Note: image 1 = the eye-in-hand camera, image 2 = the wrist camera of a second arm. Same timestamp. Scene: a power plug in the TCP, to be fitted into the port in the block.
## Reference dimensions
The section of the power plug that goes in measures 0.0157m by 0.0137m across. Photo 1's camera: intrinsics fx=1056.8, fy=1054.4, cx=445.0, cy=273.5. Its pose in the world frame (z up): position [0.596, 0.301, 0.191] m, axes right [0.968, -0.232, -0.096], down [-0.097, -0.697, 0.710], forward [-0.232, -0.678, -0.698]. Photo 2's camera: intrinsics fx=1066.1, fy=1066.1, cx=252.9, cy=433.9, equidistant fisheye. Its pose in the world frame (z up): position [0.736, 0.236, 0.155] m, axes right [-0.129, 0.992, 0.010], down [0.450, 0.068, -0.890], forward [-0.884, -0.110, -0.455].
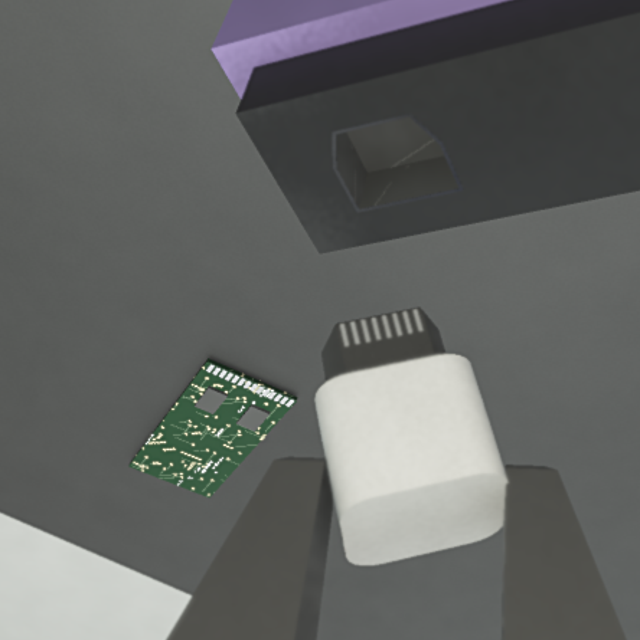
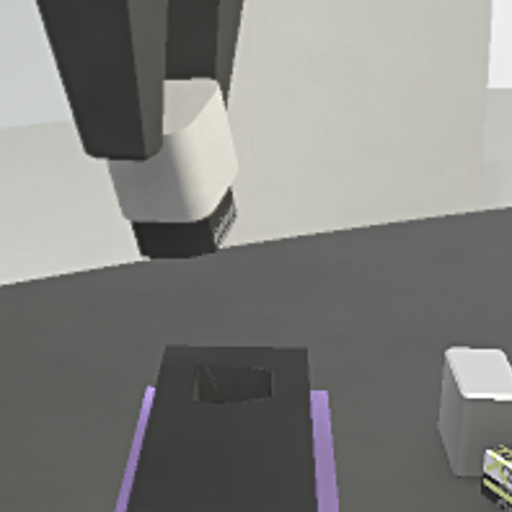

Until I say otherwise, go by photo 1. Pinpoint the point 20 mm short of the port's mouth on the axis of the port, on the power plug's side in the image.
(371, 258)

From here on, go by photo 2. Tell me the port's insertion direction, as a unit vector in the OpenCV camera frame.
[-0.01, 0.89, 0.46]

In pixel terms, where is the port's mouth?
(233, 383)

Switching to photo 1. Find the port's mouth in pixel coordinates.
(390, 163)

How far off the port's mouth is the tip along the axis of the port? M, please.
0.0292 m

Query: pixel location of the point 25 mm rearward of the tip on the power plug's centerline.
(423, 512)

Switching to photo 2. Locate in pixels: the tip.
(192, 234)

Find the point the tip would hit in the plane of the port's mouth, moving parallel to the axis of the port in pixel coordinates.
(194, 382)

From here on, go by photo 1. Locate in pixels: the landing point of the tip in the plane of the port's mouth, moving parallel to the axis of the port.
(407, 200)

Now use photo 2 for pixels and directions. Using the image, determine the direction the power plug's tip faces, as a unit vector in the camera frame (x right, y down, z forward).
[0.18, 0.71, 0.68]

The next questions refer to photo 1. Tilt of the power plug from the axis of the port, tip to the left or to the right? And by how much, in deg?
left, 20°

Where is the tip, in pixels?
(380, 345)

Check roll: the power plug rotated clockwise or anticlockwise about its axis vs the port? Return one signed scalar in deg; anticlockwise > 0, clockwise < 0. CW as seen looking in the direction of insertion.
-19

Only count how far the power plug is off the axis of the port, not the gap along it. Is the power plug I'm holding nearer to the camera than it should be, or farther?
It's farther than it should be.

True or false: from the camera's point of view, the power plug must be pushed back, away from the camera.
False

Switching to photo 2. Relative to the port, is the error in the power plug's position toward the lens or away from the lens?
Away from the lens

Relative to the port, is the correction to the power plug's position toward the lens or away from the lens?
Toward the lens
